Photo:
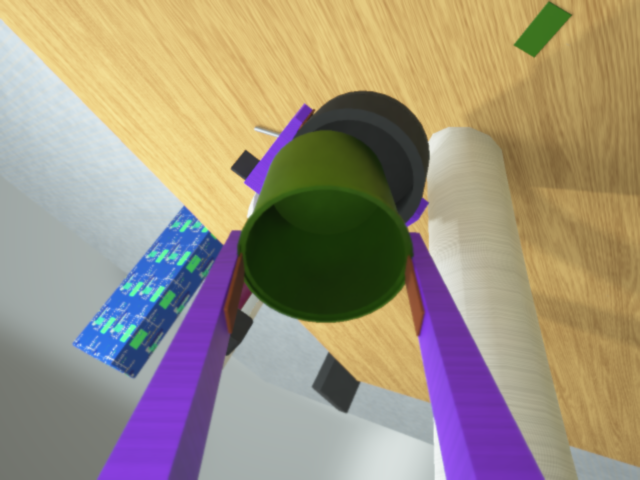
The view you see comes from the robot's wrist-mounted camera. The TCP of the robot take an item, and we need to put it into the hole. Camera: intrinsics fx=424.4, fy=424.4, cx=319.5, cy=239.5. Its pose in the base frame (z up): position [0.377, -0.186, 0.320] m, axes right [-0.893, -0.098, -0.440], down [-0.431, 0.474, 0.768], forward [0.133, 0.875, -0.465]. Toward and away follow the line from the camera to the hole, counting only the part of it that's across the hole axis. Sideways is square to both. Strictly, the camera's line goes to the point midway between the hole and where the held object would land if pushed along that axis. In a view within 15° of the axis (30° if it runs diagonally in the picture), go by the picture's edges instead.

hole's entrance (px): (351, 179)
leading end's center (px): (325, 187)
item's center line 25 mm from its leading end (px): (325, 219)
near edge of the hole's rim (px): (381, 128)
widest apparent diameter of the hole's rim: 122 px
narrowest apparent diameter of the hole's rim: 108 px
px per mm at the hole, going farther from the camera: 2.0
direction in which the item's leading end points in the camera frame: [0.02, -0.60, 0.80]
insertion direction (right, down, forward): [0.28, -0.54, 0.79]
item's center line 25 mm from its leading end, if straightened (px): (307, 216)
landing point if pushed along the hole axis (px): (333, 174)
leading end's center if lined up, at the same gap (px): (345, 192)
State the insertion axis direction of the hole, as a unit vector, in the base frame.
[0.09, 0.41, -0.91]
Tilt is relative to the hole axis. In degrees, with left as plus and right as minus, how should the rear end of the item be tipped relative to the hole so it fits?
+15°
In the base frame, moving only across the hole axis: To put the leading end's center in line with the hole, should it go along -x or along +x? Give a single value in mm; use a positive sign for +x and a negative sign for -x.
-8.5
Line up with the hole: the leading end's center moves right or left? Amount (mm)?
8.3 mm right
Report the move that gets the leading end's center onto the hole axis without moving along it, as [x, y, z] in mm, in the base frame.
[-8.5, -0.8, -1.1]
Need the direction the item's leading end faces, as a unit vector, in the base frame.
[0.35, 0.42, -0.84]
